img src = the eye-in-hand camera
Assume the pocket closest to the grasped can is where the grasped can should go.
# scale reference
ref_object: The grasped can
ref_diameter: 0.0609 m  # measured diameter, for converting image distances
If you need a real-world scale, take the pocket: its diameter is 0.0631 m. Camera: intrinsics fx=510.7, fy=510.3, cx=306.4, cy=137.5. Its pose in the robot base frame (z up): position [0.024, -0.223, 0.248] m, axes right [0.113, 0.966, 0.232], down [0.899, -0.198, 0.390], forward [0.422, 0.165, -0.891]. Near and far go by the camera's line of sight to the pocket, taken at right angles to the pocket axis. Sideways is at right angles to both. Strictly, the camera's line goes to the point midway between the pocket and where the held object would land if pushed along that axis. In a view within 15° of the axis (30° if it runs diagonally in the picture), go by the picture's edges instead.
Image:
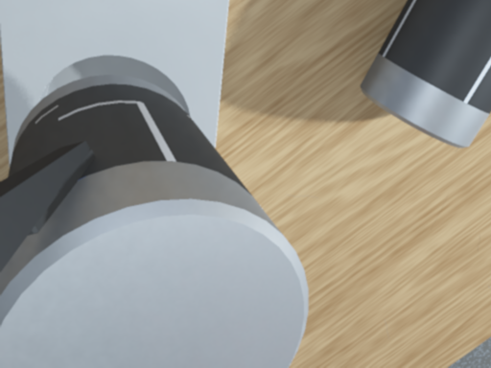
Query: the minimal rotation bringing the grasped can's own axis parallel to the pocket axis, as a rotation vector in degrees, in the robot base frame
[12, 1, 0]
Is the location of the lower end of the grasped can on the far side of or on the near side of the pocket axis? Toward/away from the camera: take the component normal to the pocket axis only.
Near side
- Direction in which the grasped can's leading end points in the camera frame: [-0.42, -0.33, 0.85]
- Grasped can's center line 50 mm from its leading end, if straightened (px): (91, 238)
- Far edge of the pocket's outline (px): (99, 189)
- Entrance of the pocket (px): (116, 126)
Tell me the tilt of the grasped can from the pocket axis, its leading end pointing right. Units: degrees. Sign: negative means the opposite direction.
-10
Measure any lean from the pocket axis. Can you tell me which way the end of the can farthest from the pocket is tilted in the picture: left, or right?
Right
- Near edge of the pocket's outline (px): (134, 58)
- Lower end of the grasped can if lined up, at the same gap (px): (104, 172)
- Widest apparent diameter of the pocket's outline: 156 px
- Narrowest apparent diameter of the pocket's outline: 135 px
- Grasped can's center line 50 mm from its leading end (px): (130, 224)
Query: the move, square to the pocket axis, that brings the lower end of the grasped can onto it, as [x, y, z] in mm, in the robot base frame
[4.8, -4.0, 0.0]
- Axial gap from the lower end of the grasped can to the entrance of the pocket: 43.6 mm
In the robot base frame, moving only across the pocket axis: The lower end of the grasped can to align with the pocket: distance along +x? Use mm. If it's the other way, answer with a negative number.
4.8
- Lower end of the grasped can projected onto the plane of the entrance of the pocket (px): (122, 114)
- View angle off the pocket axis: 22°
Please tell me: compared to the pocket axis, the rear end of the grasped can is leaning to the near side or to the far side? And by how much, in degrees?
Near side, 6°
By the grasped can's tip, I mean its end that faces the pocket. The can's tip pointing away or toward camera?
away
